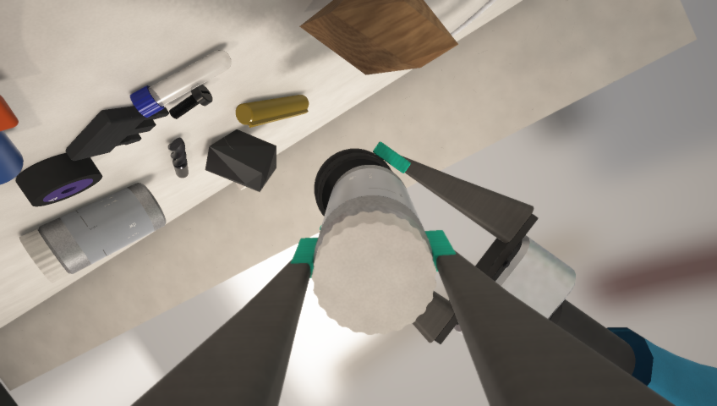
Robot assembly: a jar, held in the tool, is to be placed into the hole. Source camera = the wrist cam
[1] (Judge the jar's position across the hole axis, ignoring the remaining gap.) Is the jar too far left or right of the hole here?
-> right

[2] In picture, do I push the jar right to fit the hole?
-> No

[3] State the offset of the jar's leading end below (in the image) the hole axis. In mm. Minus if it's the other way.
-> -1.0

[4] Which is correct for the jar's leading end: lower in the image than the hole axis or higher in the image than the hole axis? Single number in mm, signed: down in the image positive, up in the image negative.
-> -1.0

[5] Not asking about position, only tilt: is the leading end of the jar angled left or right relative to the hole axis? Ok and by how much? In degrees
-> Right, 10 deg

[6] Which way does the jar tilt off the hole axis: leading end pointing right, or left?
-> Right

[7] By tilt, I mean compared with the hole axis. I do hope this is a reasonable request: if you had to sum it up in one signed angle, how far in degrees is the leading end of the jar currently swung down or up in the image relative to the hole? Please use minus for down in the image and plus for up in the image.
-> +2°

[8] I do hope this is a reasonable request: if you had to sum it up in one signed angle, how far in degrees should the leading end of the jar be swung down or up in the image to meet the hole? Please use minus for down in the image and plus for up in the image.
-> -2°
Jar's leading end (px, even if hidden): (369, 202)
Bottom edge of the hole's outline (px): (359, 232)
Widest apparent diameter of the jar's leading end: 71 px
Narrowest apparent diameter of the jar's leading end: 68 px
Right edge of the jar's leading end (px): (404, 202)
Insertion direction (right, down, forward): [-0.17, -0.25, 0.95]
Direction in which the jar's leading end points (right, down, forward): [0.01, -0.29, 0.96]
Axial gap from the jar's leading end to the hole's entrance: 18.5 mm
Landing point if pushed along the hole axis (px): (363, 194)
